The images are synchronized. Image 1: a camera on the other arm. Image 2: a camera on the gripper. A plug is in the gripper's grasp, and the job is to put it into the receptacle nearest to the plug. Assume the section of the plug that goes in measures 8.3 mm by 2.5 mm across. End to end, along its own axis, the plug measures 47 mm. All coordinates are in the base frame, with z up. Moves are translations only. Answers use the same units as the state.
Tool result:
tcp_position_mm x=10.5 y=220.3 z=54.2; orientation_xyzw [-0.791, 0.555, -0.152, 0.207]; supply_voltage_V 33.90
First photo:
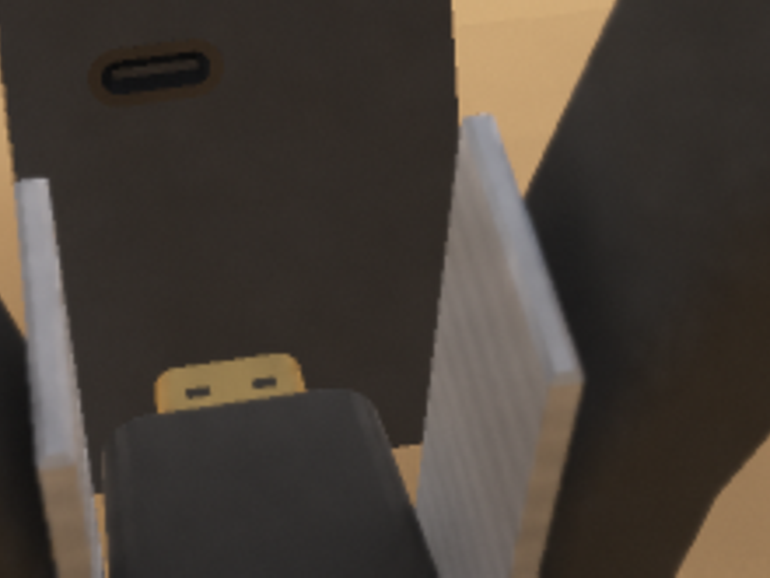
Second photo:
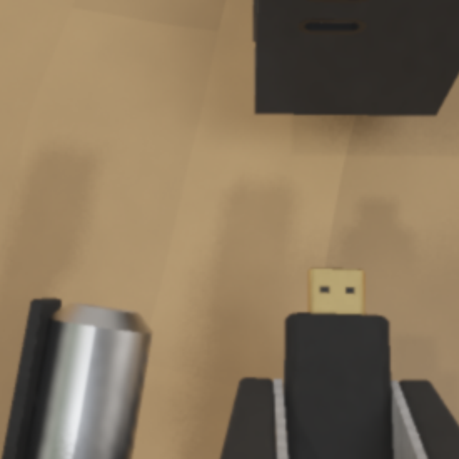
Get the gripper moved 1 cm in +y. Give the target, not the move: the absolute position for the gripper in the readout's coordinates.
x=10.5 y=230.3 z=54.2
